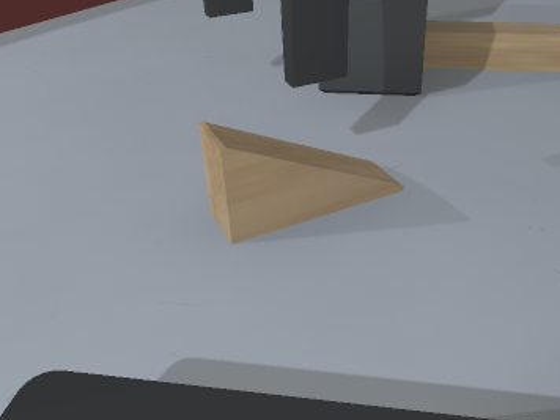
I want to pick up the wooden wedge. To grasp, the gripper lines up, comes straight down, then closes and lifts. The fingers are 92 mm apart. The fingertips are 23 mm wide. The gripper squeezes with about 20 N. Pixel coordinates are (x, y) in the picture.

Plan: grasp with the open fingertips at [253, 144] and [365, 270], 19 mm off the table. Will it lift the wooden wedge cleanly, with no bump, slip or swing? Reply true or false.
true
